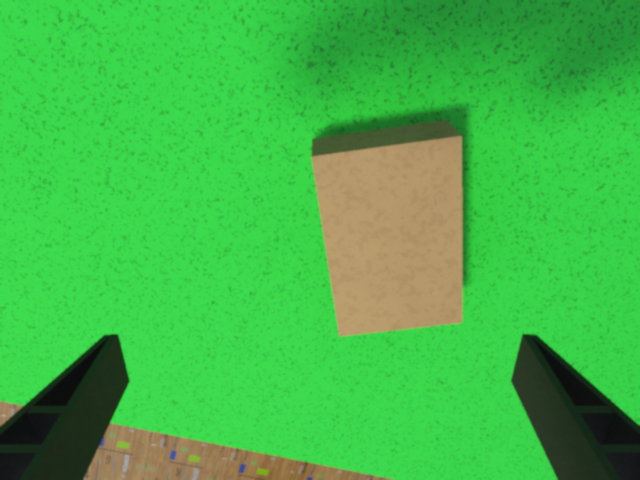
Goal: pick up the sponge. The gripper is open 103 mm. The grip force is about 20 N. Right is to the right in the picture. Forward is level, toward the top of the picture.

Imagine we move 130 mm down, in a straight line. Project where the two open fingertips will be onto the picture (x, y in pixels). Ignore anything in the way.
(218, 181) and (422, 181)

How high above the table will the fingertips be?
19 mm

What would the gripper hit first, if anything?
The sponge
